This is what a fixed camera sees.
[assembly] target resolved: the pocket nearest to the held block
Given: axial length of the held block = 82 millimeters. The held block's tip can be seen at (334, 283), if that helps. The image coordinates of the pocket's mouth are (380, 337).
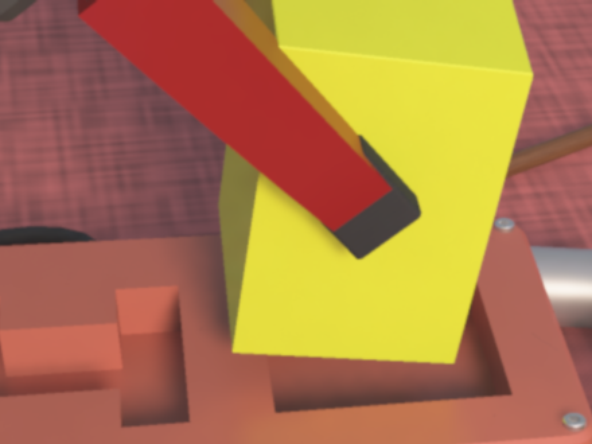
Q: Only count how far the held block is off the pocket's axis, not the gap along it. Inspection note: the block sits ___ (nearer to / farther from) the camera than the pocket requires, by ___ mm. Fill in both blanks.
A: Farther from, 7.3 mm
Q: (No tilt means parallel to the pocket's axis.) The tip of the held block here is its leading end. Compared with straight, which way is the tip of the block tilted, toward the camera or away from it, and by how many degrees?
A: Away from the camera, 9°
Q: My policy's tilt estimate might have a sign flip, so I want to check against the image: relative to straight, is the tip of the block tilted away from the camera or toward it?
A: The tip is tilted away from the camera.
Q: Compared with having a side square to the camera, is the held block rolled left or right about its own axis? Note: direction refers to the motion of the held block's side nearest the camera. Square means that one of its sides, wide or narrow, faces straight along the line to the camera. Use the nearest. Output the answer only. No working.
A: Right
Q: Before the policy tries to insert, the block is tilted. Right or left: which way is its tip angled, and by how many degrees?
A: Left, 10 degrees
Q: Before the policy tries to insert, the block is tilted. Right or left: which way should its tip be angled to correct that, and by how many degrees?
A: Right, 10 degrees
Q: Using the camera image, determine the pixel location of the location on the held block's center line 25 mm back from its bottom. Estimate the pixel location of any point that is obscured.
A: (350, 201)
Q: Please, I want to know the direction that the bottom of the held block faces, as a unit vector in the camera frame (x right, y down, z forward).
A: [-0.27, 0.65, 0.71]
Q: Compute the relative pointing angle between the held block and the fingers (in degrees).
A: 47
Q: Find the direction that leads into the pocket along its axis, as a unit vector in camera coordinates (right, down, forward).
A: [-0.08, 0.77, 0.64]
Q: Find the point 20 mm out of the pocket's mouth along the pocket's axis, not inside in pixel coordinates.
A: (379, 265)
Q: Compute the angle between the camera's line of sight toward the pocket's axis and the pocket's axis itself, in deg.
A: 56
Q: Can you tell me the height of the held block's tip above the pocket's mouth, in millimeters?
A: 10.4
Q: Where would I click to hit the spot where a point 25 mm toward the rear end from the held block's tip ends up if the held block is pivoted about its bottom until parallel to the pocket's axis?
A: (331, 190)
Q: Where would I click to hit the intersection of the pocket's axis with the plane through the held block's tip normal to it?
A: (379, 300)
